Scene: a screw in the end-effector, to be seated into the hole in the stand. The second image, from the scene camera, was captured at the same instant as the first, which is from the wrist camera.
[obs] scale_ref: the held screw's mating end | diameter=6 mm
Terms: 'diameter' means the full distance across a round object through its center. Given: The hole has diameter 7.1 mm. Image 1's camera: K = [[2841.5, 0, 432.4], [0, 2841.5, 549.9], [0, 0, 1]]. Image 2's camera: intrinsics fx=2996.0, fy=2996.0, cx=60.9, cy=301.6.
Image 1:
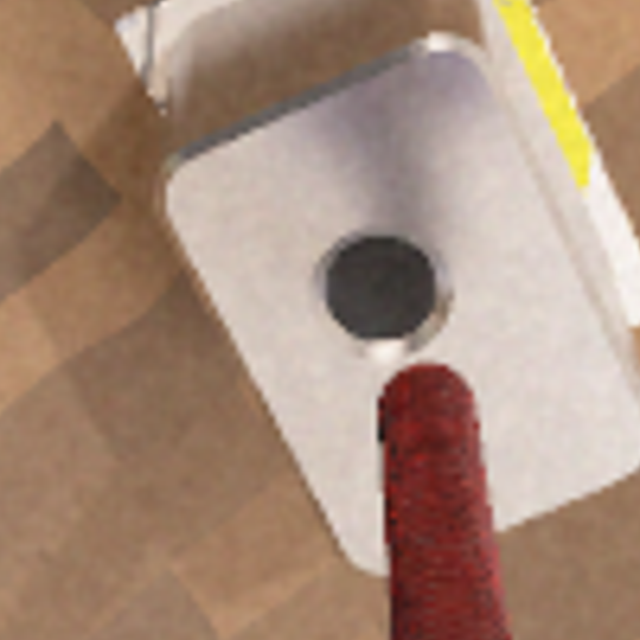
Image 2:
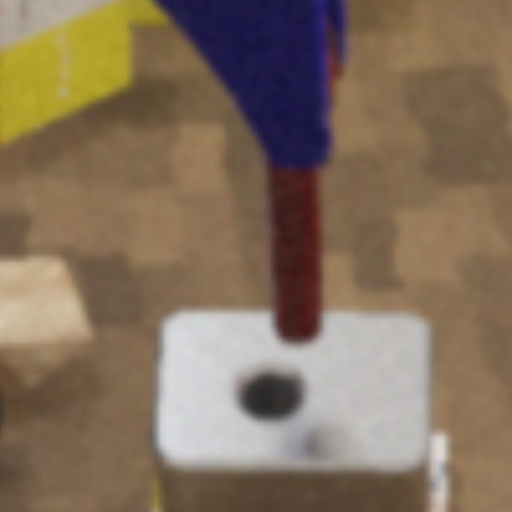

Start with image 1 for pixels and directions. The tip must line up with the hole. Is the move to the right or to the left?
left

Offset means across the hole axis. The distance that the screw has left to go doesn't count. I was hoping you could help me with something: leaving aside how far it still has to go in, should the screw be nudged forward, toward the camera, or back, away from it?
forward

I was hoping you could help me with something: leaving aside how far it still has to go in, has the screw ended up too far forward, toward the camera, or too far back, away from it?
back

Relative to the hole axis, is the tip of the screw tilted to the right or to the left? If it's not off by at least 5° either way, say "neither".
neither
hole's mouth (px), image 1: x=381, y=294
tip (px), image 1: x=426, y=406
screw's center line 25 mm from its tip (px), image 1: x=447, y=603
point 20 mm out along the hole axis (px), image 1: x=391, y=426
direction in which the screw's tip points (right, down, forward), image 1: [-0.04, -0.45, 0.89]
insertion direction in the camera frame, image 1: [-0.04, -0.45, 0.89]
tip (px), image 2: x=297, y=327
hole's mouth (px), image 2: x=270, y=391
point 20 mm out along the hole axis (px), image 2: x=265, y=286
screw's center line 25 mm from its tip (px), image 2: x=293, y=186
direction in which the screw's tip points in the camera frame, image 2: [0.08, 0.61, 0.79]
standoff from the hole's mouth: 0.0111 m
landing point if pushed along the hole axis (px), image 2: x=299, y=384
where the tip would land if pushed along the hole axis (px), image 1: x=418, y=334
